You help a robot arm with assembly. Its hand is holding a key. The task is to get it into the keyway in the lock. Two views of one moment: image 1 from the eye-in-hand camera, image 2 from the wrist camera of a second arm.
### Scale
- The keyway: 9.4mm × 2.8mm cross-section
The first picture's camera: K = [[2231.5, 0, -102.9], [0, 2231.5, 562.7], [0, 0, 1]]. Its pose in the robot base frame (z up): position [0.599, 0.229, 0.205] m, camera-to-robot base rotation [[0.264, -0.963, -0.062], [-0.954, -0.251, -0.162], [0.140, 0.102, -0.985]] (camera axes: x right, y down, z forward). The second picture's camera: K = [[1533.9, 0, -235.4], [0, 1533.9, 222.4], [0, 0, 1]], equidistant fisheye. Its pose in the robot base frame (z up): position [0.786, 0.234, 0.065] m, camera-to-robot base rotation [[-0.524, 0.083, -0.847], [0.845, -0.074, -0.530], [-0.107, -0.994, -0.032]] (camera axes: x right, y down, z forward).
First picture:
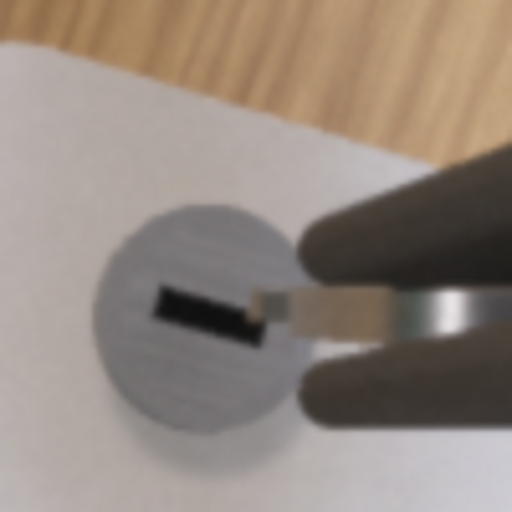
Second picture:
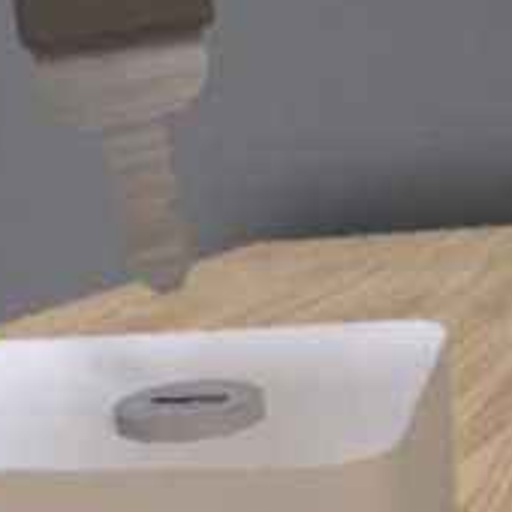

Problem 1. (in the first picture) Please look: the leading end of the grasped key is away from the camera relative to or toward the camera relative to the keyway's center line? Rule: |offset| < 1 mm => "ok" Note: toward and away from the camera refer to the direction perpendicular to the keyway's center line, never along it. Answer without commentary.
ok

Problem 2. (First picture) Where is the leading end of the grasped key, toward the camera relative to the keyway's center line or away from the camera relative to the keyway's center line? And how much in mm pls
away, 0.5 mm

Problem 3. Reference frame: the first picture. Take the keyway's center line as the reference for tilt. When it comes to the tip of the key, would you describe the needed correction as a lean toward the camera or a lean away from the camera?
Away

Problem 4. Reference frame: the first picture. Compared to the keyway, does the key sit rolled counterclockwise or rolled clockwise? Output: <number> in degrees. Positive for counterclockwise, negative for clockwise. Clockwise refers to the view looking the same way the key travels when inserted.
15
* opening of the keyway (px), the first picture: [210, 317]
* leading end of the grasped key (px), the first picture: [272, 304]
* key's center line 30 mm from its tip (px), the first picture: [477, 316]
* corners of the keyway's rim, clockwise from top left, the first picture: [159, 283], [269, 315], [261, 350], [150, 318]
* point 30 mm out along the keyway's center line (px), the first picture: [348, 274]
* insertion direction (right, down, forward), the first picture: [-0.16, -0.02, 0.99]
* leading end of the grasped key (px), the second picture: [171, 292]
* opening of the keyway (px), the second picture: [188, 400]
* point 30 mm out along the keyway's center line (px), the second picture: [159, 146]
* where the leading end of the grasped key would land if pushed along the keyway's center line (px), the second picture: [183, 400]
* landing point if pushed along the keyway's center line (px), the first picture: [218, 320]

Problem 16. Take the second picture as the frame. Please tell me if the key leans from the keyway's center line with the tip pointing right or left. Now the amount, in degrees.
right, 5 deg
